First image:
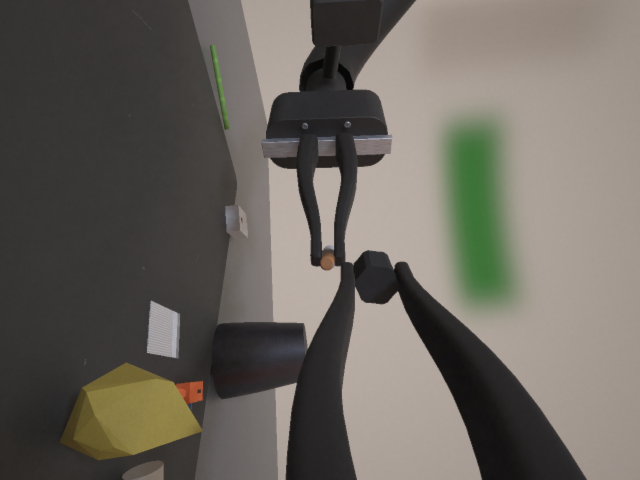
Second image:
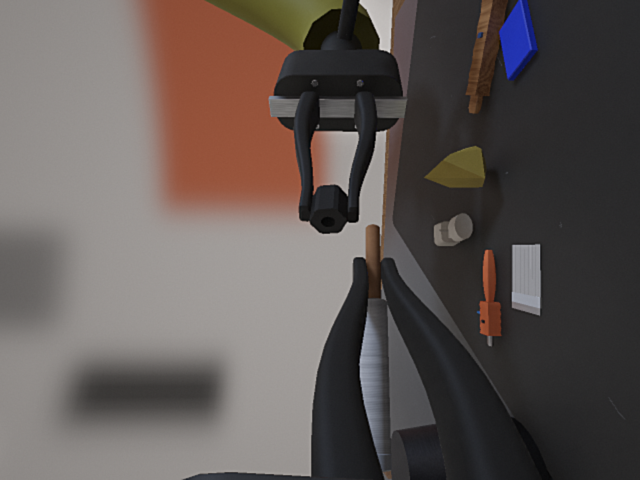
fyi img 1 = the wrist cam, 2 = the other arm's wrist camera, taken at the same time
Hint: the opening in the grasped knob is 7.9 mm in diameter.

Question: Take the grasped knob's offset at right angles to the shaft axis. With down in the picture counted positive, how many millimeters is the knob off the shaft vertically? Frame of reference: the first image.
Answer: 1.9 mm
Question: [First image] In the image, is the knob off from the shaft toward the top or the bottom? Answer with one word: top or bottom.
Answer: bottom
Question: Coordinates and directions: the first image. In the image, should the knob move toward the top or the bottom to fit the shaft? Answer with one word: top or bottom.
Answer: top
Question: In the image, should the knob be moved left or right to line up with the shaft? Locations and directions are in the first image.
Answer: Left
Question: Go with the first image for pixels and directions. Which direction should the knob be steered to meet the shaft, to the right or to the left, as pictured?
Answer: It should be steered to the left.
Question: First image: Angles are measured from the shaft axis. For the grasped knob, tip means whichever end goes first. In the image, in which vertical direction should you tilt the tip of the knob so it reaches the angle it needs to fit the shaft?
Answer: Down
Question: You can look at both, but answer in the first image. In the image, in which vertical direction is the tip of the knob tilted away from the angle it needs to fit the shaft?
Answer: Up
